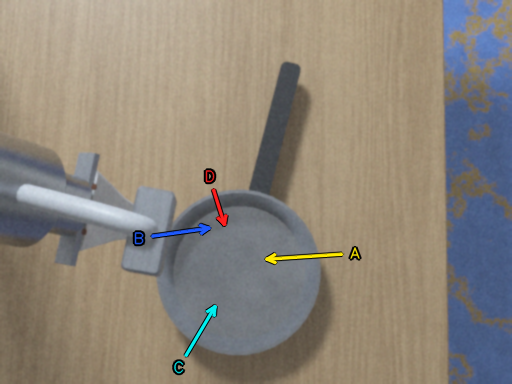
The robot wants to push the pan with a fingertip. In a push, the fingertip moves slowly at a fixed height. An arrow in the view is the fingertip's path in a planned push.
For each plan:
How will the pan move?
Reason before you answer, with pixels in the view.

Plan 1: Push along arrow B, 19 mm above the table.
Center of mass: (241, 260)
Path: (152, 236) to (208, 228)
Looking along the push, its line passes 38 mm left of the center of mass.
Pushing on the left turns it clockwise.
Answer: It slides, and turns clockwise by about 10° (seen from above).
